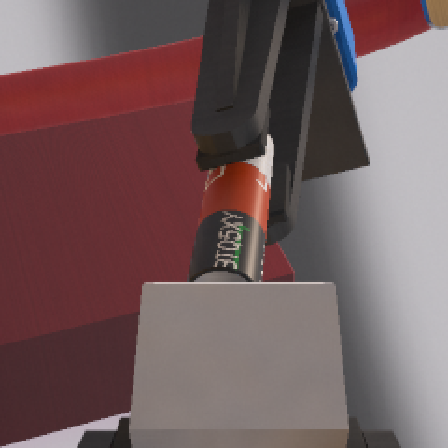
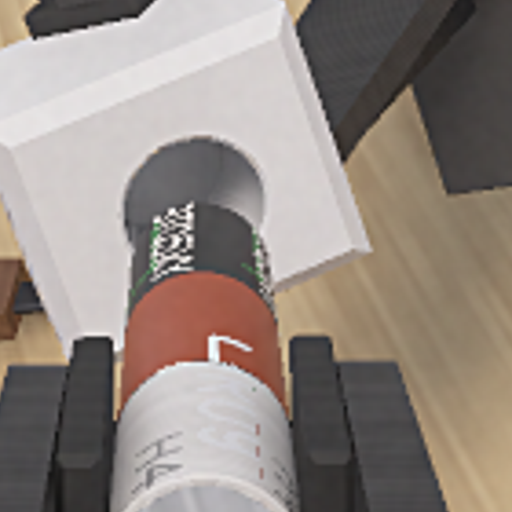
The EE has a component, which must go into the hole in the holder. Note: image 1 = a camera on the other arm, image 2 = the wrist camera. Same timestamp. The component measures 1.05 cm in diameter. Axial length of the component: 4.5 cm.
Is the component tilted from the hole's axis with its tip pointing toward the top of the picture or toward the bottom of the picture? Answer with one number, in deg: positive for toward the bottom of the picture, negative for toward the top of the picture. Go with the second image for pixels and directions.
-1
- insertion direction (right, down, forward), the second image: [-0.21, -0.16, 0.96]
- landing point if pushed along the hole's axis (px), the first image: (221, 347)
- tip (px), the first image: (222, 299)
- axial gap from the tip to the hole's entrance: 8.1 mm
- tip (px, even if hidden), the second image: (200, 268)
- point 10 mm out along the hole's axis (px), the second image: (228, 252)
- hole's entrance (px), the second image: (196, 211)
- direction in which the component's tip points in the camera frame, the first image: [-0.07, 0.54, -0.84]
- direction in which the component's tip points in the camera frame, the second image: [0.03, -0.18, 0.98]
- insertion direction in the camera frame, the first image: [0.00, 0.72, -0.69]
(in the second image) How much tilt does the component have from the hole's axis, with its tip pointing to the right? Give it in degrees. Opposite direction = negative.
+14
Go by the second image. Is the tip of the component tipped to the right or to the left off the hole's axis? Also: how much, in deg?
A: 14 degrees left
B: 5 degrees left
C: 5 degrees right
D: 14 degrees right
D
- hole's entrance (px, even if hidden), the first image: (229, 337)
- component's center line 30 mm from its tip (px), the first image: (238, 187)
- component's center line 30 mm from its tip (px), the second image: (203, 448)
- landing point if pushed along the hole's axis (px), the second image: (175, 233)
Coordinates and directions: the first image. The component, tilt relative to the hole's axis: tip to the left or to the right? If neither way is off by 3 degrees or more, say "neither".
left
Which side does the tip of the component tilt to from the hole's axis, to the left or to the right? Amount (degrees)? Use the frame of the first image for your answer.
left, 4 degrees
